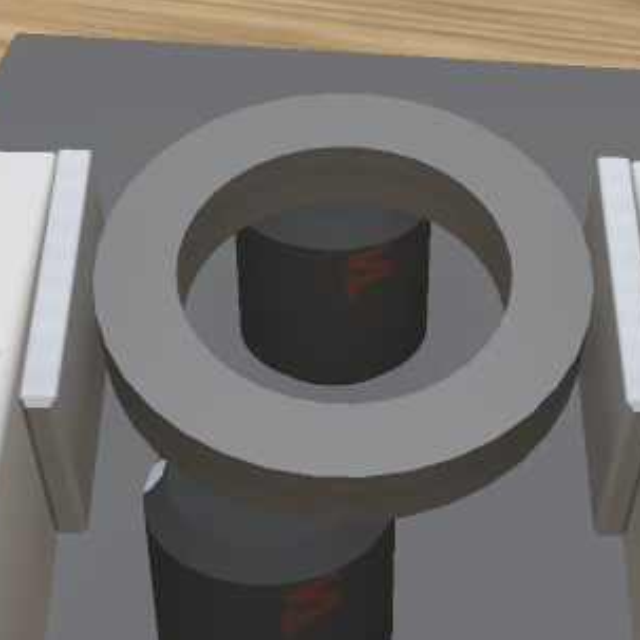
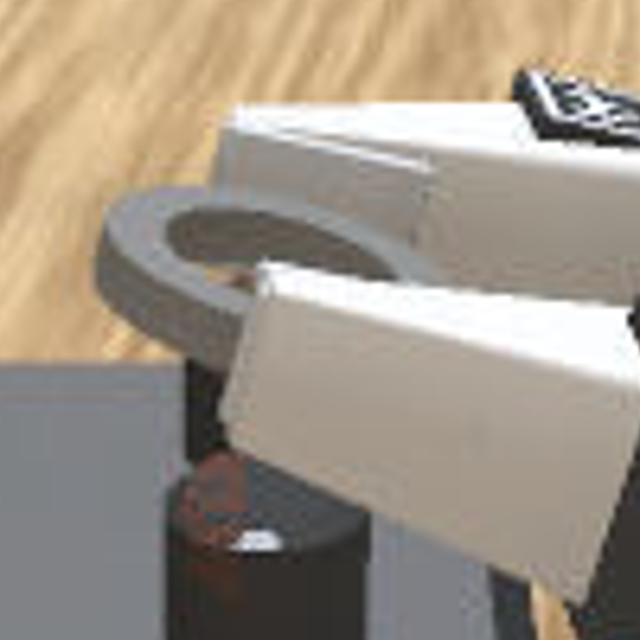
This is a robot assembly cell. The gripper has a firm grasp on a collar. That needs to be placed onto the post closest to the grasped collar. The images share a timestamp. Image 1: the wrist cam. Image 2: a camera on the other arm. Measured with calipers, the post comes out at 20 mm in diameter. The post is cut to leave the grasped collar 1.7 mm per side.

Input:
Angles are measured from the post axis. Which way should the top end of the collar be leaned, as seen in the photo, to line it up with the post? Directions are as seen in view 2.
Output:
Left
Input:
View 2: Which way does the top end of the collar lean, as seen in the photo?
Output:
Right
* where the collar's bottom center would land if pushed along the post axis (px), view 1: [344, 477]
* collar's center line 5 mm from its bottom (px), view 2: [281, 266]
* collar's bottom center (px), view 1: [344, 319]
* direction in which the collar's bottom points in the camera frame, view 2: [-0.31, 0.90, 0.30]
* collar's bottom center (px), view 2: [268, 313]
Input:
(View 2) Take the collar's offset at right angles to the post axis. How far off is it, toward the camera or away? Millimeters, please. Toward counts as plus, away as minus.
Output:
-6.0 mm
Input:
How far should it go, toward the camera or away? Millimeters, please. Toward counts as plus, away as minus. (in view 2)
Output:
+6.0 mm
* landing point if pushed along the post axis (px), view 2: [267, 456]
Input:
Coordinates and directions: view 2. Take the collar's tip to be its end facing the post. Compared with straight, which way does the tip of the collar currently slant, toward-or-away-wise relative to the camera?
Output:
Toward the camera
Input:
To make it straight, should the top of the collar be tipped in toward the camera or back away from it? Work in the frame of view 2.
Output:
It should be tipped 1.8 degrees in toward the camera.
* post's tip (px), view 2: [267, 483]
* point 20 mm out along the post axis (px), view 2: [268, 296]
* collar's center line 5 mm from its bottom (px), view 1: [344, 275]
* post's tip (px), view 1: [269, 473]
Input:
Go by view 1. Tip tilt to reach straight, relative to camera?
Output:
14.3° toward the camera.
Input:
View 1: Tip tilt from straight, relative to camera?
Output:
14.3° away from the camera.
